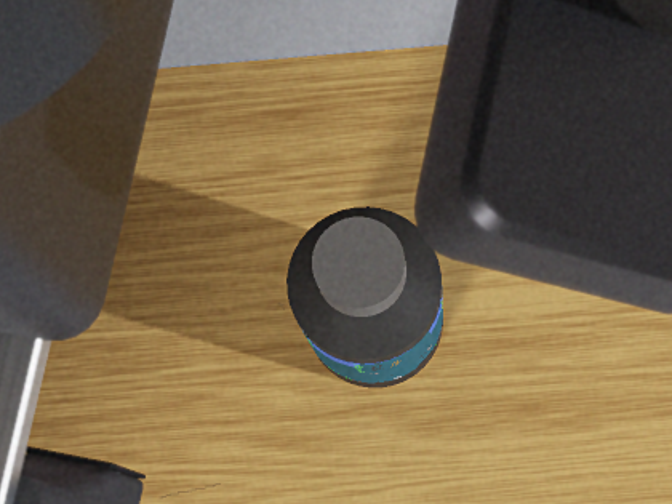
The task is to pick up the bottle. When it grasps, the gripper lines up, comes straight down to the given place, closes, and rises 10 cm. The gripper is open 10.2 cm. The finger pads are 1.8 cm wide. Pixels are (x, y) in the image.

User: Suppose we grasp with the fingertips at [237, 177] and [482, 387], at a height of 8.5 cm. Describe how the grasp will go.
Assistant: It's held firmly, and lifts cleanly.
